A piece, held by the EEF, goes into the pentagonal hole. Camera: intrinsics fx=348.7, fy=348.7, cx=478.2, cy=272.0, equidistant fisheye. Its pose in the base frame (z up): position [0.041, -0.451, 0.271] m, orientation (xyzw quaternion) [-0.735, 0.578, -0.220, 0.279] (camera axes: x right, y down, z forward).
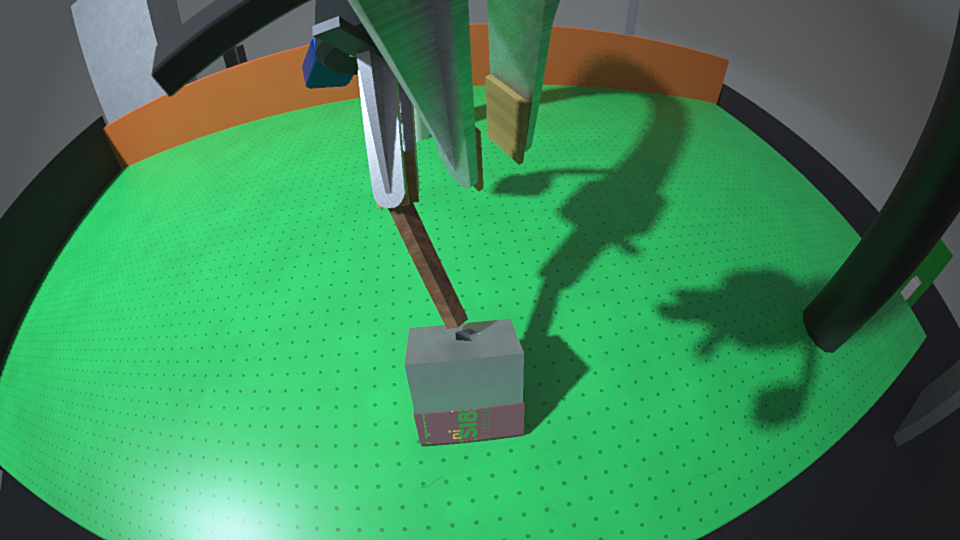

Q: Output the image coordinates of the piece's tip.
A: [457, 323]

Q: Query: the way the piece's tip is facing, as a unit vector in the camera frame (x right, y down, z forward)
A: [0.40, 0.88, 0.23]

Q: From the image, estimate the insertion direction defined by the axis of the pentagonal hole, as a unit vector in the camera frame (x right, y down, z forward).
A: [0.05, 0.93, 0.37]

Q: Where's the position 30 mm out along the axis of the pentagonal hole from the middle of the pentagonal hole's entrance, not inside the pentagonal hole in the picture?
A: [462, 291]

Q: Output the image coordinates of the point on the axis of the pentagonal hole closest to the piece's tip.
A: [465, 322]

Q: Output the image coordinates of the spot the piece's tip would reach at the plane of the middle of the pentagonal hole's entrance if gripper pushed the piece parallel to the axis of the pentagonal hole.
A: [458, 335]

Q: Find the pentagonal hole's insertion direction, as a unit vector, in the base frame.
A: [-0.43, -0.16, -0.89]

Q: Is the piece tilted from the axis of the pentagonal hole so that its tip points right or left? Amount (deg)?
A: right, 20°

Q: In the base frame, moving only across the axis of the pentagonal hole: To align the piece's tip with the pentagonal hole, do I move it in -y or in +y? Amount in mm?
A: -y, 4.4 mm

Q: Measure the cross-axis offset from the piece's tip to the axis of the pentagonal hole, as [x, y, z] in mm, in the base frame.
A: [1.6, -4.4, 0.0]

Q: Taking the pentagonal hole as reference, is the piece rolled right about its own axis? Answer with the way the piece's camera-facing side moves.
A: no

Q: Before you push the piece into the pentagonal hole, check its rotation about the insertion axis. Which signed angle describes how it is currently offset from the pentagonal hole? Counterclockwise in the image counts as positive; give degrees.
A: -14°

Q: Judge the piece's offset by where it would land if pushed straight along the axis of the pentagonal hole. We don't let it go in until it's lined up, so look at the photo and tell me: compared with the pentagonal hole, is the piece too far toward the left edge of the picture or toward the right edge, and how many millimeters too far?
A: Toward the left edge, 4.6 mm

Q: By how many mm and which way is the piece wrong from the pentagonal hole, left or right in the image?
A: 4.6 mm left

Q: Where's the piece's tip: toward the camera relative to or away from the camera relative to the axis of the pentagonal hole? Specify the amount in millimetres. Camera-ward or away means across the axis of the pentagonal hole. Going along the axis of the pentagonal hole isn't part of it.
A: toward, 0.1 mm

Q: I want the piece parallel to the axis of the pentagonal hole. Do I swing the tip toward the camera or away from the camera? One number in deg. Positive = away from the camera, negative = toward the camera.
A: 8

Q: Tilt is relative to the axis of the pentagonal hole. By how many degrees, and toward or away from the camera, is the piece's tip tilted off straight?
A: 8 degrees, toward the camera.

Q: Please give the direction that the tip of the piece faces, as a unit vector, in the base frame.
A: [-0.40, -0.51, -0.76]
